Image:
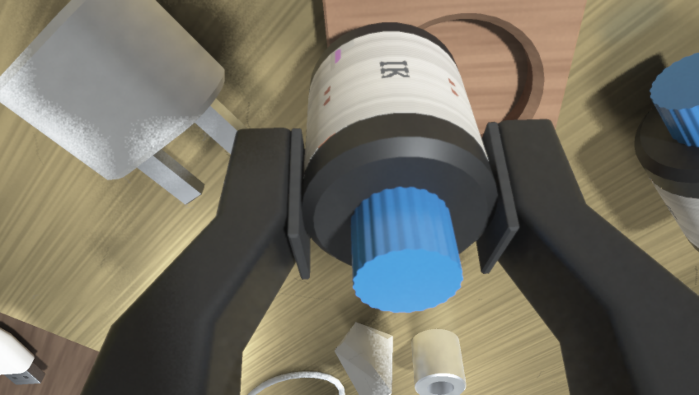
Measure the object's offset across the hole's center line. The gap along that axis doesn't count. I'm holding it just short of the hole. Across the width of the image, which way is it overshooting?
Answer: To the left.

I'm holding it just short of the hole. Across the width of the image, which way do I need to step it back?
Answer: To the right.

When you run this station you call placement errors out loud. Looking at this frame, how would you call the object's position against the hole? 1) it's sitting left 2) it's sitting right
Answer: 1

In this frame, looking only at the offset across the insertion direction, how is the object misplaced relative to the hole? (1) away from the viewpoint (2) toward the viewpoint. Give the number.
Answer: 2

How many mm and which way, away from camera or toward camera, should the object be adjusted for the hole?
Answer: 8.8 mm away from the camera.

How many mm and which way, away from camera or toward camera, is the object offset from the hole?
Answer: 8.8 mm toward the camera.

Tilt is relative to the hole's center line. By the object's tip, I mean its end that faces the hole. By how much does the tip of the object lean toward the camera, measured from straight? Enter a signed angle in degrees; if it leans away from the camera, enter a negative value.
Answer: 4.5°

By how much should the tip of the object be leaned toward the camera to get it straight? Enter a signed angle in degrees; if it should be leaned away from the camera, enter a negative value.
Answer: -4.5°

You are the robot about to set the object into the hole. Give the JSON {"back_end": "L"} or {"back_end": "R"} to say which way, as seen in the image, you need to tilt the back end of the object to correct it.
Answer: {"back_end": "L"}

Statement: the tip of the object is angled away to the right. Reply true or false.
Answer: false
